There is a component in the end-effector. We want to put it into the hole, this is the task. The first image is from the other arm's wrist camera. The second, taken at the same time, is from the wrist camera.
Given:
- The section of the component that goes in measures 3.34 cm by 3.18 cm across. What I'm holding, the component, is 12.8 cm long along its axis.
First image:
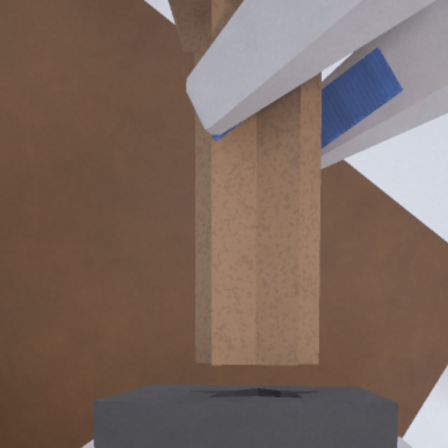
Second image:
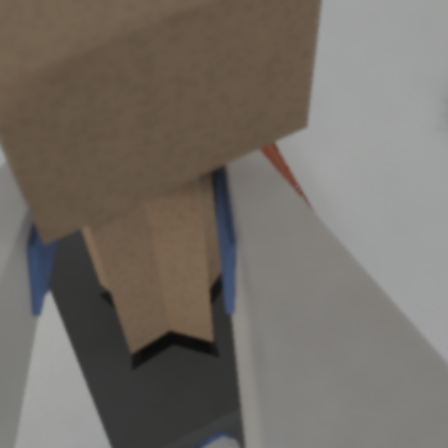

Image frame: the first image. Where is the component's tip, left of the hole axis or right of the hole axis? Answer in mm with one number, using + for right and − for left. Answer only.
-0.1
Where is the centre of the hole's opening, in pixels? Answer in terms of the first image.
(257, 392)
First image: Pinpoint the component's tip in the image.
(256, 363)
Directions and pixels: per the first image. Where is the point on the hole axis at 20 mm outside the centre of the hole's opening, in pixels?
(257, 316)
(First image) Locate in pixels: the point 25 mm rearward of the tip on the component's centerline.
(257, 267)
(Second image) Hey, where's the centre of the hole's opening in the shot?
(168, 305)
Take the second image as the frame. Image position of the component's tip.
(165, 293)
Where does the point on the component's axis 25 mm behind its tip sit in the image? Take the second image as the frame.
(157, 251)
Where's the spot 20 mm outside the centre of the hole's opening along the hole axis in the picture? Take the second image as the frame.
(162, 274)
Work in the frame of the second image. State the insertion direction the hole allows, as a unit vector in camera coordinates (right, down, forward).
[0.07, 0.62, 0.78]
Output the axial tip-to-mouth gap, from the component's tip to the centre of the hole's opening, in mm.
7.7
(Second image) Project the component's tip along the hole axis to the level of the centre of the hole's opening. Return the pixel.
(167, 305)
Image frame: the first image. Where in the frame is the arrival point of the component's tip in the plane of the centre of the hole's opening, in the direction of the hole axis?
(256, 392)
